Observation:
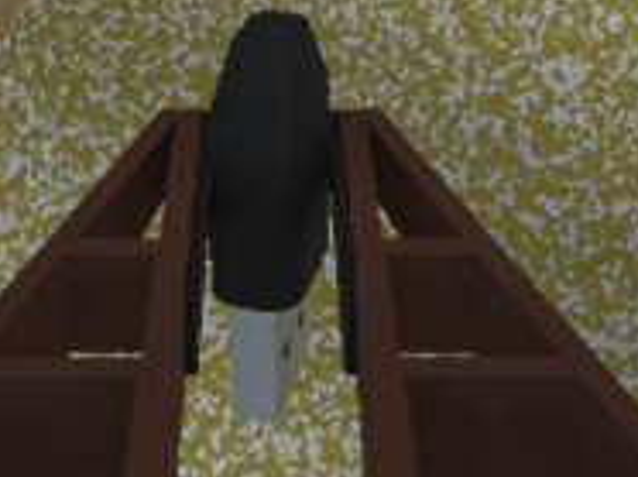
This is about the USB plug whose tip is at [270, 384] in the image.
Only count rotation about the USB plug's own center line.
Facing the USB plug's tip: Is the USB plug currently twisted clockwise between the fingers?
no
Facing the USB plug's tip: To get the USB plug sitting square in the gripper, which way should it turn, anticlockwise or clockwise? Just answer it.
clockwise
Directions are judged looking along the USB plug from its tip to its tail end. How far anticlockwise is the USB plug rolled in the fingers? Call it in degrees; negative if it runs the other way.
16.0
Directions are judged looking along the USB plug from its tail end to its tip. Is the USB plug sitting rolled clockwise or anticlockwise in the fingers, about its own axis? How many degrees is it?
clockwise, 16.0°
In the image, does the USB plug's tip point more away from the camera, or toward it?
away
